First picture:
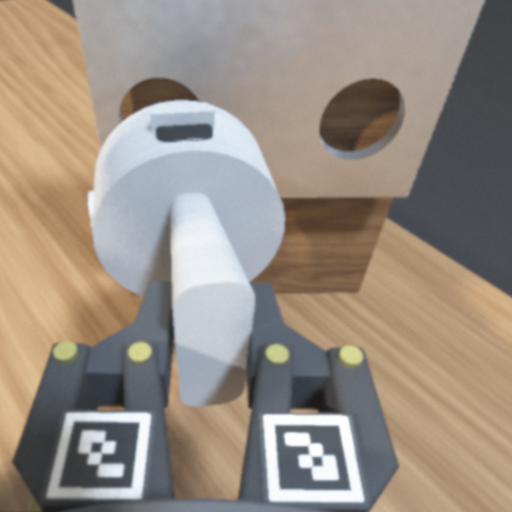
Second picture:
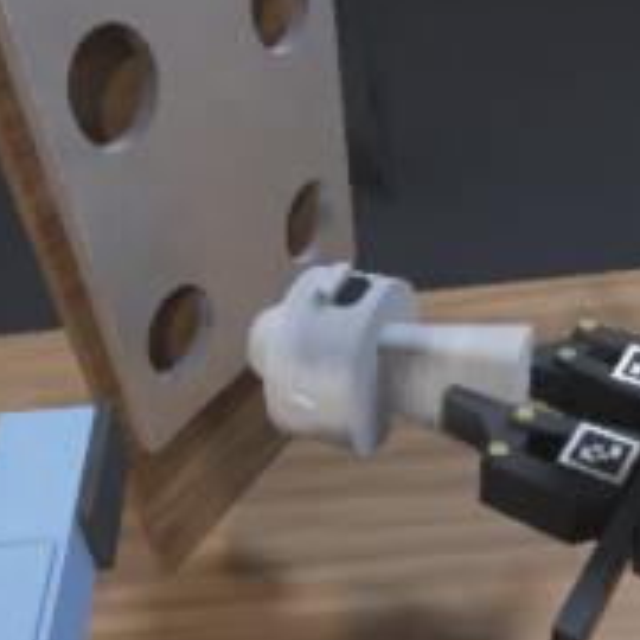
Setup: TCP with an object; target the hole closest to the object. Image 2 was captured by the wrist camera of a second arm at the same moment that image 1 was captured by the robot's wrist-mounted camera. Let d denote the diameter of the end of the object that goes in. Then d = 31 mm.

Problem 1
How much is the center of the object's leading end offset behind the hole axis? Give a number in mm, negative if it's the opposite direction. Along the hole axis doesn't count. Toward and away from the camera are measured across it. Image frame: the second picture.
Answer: 3
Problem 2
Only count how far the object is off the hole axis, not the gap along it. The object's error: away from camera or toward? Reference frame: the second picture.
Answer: Away from the camera.
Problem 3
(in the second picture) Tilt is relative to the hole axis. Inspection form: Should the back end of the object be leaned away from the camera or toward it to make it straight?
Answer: The back end should be leaned 5° toward the camera.
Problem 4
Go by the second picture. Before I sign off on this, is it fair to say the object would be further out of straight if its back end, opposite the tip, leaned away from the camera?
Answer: Yes
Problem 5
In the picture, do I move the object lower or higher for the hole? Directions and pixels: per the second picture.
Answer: Move it lower in the picture.
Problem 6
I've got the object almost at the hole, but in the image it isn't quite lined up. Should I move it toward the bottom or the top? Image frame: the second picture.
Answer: bottom
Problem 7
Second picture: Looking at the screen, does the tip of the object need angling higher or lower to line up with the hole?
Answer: Higher
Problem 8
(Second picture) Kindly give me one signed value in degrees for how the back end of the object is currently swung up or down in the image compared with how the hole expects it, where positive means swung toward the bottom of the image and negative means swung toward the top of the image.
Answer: -5°
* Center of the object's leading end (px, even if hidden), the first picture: [176, 158]
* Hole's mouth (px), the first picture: [162, 121]
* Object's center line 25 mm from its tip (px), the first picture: [184, 200]
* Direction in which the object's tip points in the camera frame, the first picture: [-0.16, -0.74, 0.65]
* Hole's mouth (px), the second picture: [182, 332]
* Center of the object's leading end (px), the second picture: [263, 340]
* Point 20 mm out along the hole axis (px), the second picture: [227, 348]
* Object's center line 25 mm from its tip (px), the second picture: [332, 356]
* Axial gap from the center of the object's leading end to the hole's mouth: 31 mm
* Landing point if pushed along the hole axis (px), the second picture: [192, 317]
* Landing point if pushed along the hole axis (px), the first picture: [178, 116]
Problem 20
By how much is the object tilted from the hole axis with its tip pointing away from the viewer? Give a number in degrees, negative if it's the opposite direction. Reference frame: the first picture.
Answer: 1
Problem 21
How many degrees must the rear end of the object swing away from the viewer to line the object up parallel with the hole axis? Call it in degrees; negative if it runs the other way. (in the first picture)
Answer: 1
